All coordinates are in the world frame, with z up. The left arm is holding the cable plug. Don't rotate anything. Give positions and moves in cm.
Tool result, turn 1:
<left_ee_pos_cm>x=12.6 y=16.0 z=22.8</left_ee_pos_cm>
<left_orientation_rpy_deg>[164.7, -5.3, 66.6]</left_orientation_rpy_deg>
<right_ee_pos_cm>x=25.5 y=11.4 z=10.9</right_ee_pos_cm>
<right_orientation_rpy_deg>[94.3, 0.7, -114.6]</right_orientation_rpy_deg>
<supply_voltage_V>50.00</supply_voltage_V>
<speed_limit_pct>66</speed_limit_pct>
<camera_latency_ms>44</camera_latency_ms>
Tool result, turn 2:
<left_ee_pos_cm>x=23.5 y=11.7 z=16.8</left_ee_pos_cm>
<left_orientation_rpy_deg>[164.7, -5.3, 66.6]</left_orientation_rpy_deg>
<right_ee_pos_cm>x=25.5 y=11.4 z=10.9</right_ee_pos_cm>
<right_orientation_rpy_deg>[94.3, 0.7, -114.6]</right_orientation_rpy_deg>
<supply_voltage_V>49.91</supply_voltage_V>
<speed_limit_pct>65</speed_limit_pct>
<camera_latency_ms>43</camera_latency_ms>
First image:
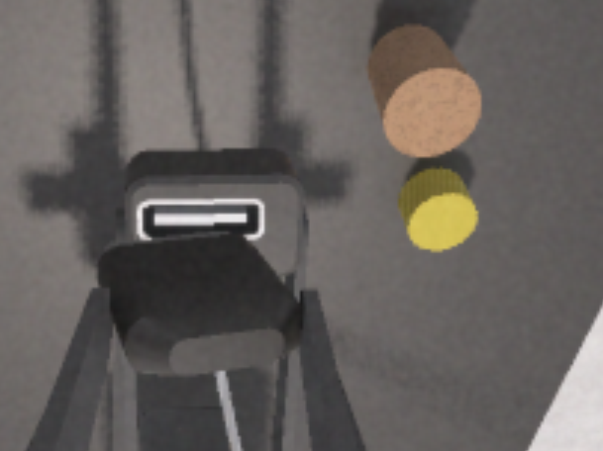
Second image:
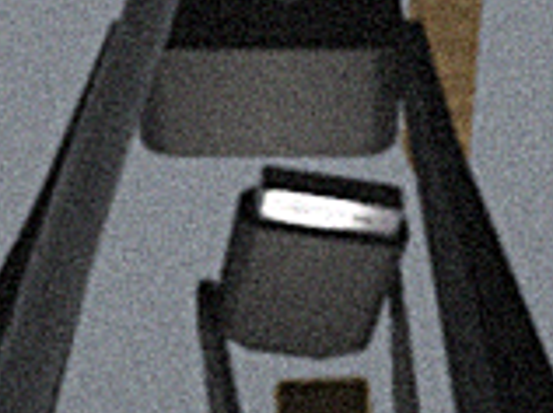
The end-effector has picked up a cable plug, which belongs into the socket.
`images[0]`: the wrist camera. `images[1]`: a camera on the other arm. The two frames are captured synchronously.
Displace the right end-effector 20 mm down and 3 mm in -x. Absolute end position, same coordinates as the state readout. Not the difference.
x=25.2 y=11.4 z=8.9

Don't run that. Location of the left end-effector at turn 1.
x=12.6 y=16.0 z=22.8
